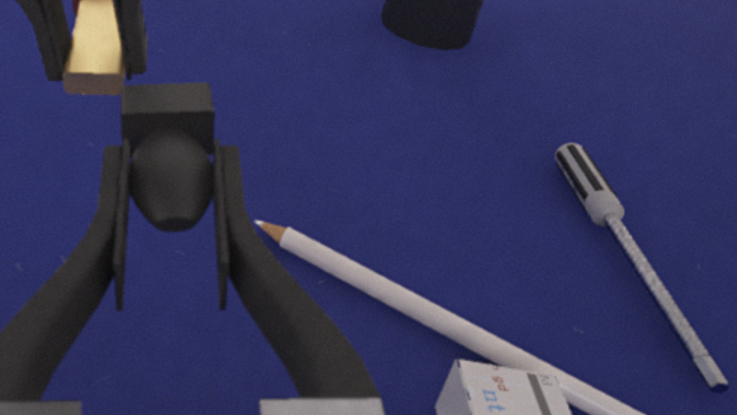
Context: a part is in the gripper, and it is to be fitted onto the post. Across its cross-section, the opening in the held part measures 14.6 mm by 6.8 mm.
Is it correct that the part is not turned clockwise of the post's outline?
Yes

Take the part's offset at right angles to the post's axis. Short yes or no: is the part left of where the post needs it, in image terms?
No

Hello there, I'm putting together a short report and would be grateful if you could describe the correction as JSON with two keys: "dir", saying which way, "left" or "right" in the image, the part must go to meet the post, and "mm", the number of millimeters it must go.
{"dir": "left", "mm": 17.1}

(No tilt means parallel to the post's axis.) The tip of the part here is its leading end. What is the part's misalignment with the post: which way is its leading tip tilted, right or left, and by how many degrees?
Left, 3 degrees

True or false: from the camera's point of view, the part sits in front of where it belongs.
False

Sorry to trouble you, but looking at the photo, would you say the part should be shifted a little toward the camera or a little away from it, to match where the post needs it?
toward

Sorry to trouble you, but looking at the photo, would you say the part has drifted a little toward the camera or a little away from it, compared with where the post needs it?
away
